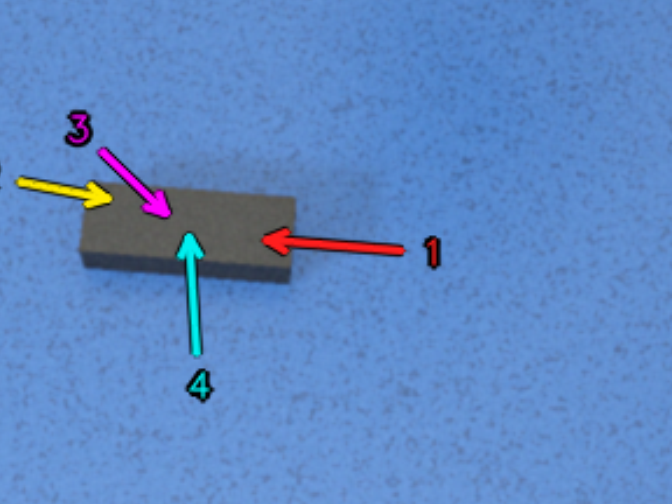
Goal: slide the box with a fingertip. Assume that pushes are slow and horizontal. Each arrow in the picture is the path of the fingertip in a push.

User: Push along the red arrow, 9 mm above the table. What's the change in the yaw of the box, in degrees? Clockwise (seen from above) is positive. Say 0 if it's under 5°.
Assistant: 0
